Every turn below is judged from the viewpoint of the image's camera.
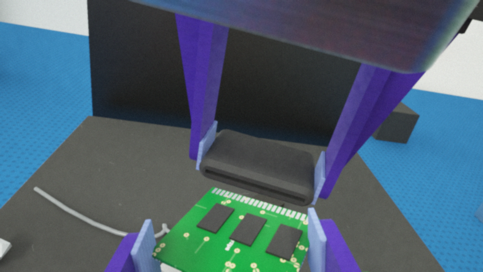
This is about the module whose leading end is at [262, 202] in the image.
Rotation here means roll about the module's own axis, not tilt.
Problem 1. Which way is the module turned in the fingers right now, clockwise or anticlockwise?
clockwise
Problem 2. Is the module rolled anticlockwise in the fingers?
no
